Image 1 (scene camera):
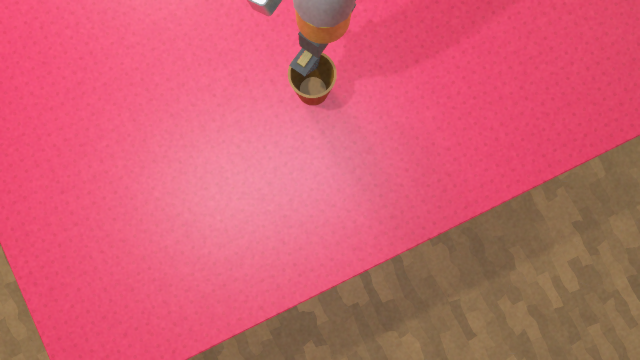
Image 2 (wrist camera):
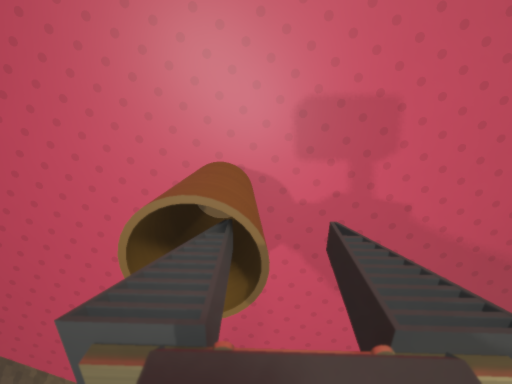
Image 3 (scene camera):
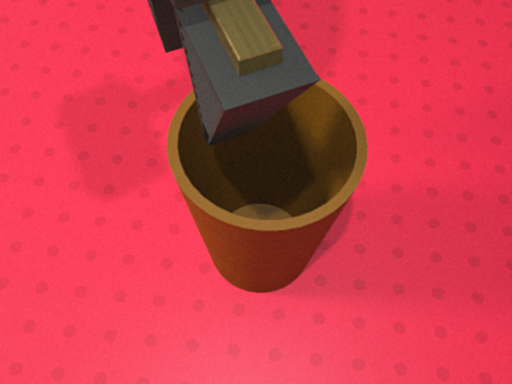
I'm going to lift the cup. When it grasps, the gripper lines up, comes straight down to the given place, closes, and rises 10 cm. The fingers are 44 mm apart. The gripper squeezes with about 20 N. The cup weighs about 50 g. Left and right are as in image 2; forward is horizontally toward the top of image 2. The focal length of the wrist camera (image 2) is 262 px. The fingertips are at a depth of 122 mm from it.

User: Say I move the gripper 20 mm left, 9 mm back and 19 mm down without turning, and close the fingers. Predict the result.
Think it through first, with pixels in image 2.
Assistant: Open fingertips: (199, 228) and (280, 230)
Their height above the table: 55 mm
Way in: clear.
The fingers overlap it by 31 mm from their tips.
Width at the pads: 6 mm
Once gripped, the pads press on it about 10° from head-on.
Weight: about 50 g
Center of mass: (211, 217), 29 mm horizontally from the middle of where it's gripped
The pads can hold that.
Answer: It's held firmly, and lifts cleanly.
